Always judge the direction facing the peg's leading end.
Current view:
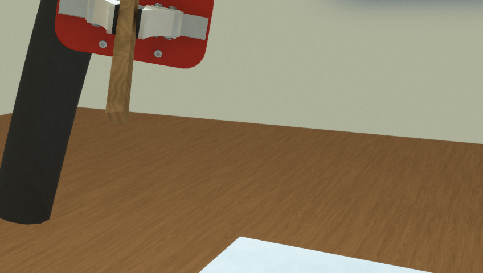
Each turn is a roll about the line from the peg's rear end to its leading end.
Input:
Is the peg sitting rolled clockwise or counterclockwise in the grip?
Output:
counterclockwise
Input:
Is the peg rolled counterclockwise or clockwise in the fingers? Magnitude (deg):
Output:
counterclockwise, 16°
